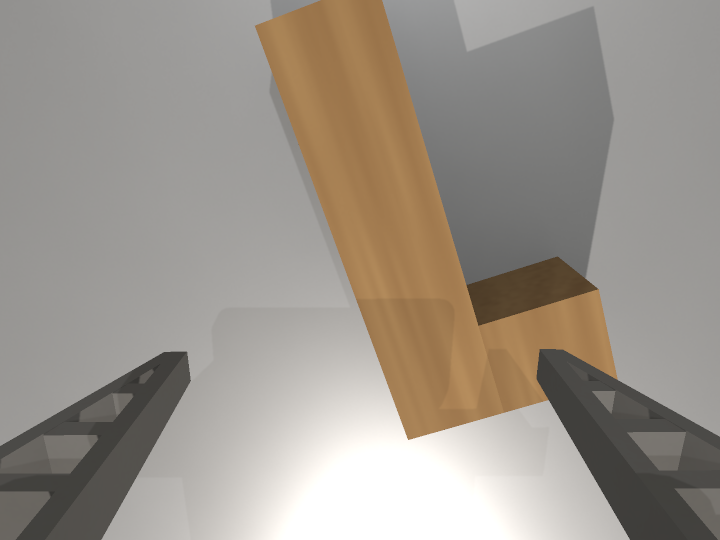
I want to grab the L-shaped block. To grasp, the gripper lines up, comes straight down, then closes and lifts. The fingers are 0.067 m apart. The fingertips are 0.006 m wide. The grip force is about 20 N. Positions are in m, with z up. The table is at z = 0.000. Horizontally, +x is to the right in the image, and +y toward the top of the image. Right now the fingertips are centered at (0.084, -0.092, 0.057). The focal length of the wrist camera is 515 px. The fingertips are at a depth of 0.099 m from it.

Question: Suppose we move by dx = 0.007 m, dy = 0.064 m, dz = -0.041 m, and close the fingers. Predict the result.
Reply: It's held firmly, and lifts cleanly.

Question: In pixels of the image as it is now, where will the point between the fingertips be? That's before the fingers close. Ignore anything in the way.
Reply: (393, 30)
